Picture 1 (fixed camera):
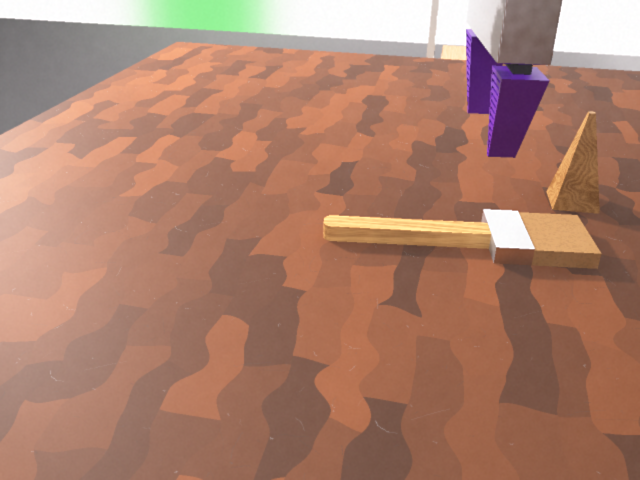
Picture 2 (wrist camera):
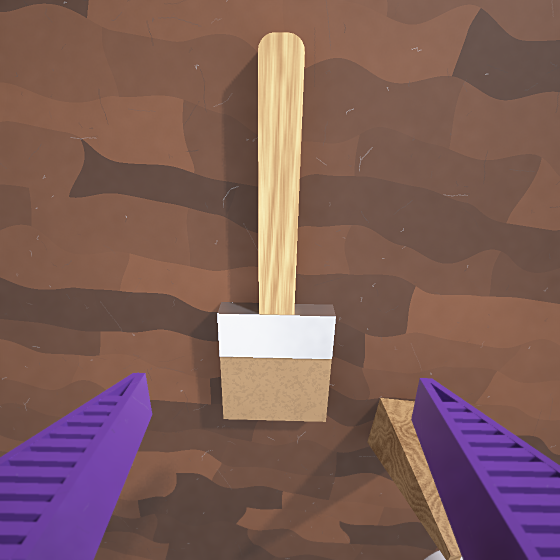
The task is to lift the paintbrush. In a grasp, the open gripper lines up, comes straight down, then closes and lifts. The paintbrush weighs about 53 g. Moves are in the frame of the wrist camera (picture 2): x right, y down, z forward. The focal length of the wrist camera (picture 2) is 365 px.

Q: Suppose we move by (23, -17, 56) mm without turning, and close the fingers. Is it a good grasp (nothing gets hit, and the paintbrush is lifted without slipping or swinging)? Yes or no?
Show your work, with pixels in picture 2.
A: Open fingertips: (239, 320) and (419, 323)
Their height above the table: 24 mm
Way in: clear.
Between the pads: nothing. They close 11 mm short of it.
Answer: No

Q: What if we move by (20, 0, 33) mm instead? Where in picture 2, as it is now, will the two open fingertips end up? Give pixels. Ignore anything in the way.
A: (225, 368) and (433, 372)

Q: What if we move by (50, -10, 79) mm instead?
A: (294, 329) and (452, 332)

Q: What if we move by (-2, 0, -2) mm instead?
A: (139, 396) and (410, 401)

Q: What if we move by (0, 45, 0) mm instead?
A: (148, 533) and (415, 539)
